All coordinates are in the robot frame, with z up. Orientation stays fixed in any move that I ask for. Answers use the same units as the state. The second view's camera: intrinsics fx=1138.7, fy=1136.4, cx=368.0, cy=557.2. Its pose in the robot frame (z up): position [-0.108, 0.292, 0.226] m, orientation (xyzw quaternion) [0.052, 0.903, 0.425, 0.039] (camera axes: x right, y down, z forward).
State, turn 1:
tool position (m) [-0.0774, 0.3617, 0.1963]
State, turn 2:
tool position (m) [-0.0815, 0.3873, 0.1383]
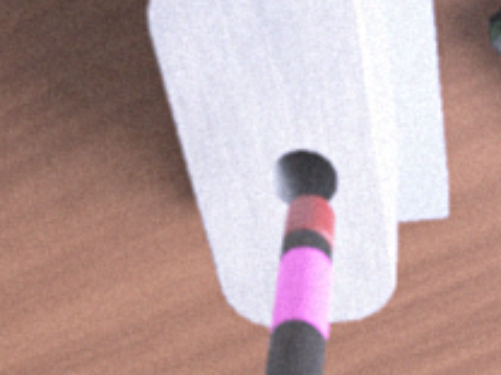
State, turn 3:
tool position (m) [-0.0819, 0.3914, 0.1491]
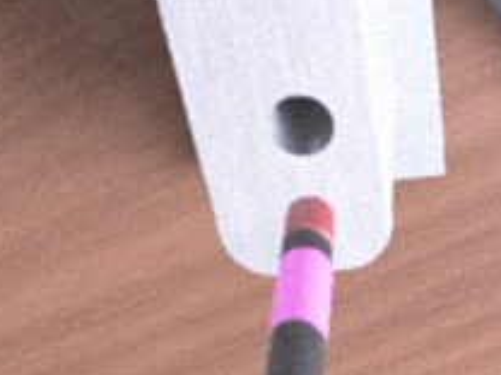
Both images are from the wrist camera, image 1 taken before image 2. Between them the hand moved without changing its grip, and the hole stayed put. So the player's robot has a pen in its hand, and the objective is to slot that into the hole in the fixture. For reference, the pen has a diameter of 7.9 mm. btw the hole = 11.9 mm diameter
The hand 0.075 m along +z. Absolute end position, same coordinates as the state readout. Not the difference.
[-0.0819, 0.3914, 0.2241]
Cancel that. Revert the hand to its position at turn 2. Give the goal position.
[-0.0815, 0.3873, 0.1383]
